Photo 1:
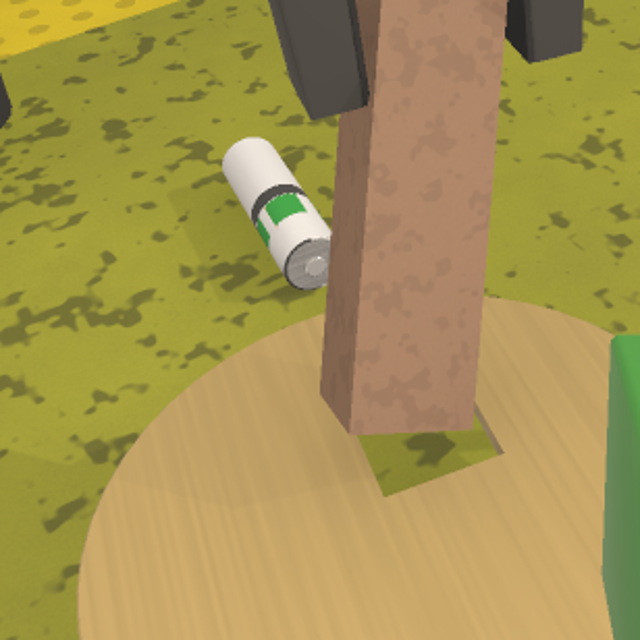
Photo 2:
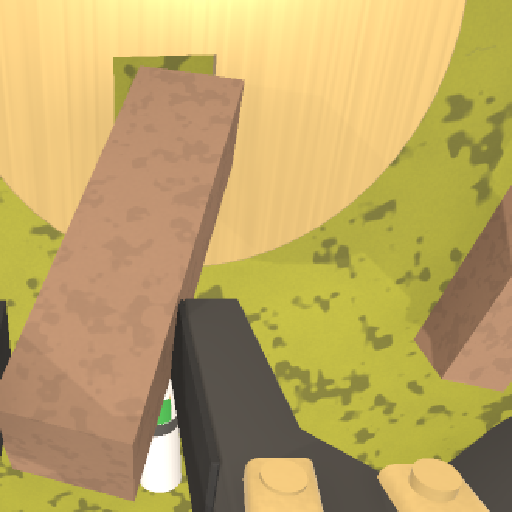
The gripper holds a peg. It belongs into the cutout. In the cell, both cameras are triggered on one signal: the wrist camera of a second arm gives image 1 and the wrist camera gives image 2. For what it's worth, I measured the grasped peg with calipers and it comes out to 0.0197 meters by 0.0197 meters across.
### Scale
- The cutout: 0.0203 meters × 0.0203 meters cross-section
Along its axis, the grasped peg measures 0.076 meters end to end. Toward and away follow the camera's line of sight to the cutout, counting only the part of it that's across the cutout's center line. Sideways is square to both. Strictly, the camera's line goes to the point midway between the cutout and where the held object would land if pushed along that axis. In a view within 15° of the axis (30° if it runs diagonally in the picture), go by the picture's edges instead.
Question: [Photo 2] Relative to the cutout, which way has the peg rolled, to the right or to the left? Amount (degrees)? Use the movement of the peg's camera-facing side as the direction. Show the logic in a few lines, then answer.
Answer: Across its tip, its midline runs from [140, 110] to [238, 125]
Matched to the cutout, that would run from [140, 111] to [238, 124]
So it's rolled about 1° to the right
So: Right, 1°
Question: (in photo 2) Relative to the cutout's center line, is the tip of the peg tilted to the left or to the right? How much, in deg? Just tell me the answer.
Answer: Right, 25°
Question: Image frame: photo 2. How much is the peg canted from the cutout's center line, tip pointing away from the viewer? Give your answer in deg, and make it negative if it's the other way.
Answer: -14
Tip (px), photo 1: [393, 411]
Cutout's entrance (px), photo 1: [423, 431]
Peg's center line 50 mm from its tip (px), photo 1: [417, 101]
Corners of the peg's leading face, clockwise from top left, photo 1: [319, 393], [432, 389], [472, 429], [349, 435]
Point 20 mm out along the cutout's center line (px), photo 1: [409, 340]
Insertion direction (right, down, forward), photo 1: [0.09, 0.85, 0.52]
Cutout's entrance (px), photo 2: [163, 109]
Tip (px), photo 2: [188, 117]
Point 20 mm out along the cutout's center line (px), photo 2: [173, 139]
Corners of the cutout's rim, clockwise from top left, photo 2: [113, 57], [216, 54], [209, 156], [114, 159]
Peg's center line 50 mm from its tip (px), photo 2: [117, 314]
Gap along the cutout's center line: 6.8 mm
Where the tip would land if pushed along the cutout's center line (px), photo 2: [184, 108]
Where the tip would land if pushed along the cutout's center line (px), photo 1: [398, 441]
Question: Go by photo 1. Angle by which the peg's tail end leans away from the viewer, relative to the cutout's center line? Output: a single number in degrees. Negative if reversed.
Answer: 26
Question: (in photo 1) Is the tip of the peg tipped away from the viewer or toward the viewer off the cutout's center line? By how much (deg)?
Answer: Toward, 26°
